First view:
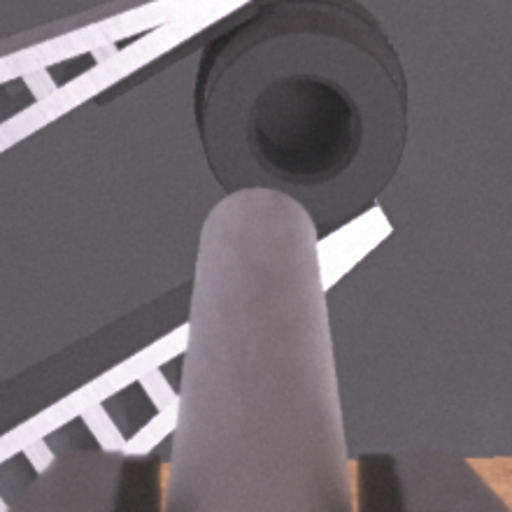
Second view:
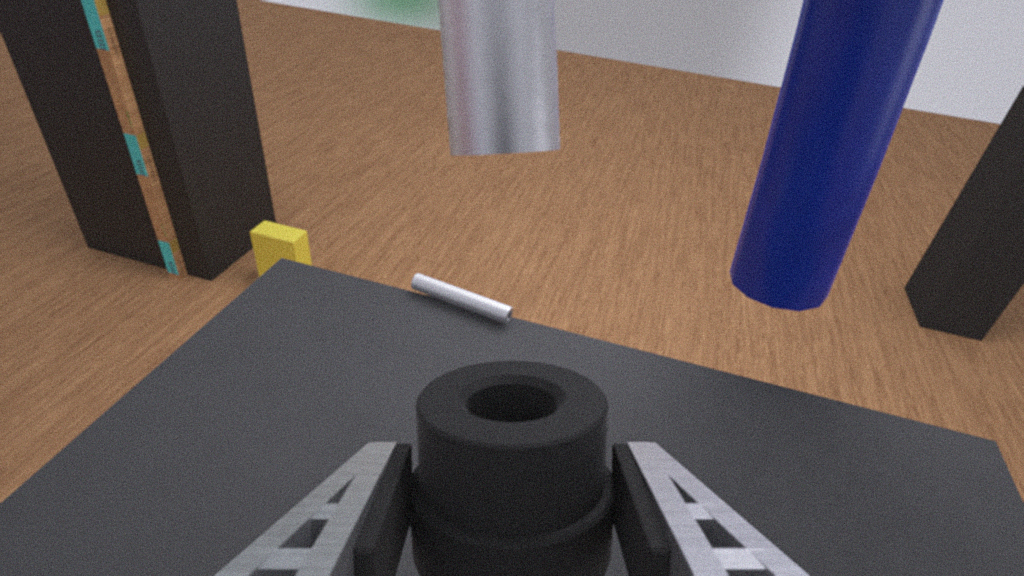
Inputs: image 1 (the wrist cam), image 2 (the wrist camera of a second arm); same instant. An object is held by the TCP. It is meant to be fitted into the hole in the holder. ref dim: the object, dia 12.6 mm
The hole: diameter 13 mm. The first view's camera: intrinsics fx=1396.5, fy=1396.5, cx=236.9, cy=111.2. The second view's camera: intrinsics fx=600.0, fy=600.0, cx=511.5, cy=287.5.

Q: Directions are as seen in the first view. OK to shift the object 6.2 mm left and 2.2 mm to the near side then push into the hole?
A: No. That move goes the wrong way. Swing the object's rear end 4° to the far side, pivoting on its tip. Move the object 6.2 mm right and 2.2 mm to the near side. Then push it straight in.
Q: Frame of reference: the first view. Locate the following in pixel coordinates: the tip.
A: (258, 244)
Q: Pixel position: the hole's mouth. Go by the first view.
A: (304, 130)
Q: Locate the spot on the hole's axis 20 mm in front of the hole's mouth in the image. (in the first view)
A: (310, 179)
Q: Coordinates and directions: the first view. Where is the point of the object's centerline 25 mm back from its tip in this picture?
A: (258, 329)
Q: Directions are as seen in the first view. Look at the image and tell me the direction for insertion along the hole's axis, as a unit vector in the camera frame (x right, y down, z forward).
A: [0.01, -0.27, 0.96]
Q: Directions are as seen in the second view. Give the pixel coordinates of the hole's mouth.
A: (511, 396)
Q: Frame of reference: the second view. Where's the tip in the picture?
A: (505, 152)
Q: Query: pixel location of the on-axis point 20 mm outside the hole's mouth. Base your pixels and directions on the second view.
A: (511, 257)
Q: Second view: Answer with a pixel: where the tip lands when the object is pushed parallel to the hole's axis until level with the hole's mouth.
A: (506, 418)
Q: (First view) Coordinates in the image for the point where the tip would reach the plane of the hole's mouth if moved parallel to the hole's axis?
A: (257, 149)
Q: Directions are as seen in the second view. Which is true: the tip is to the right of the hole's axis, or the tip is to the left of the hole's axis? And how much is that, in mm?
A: left, 0.8 mm
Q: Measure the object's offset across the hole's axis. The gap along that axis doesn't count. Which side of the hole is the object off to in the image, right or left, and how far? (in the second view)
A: Left, 0.8 mm
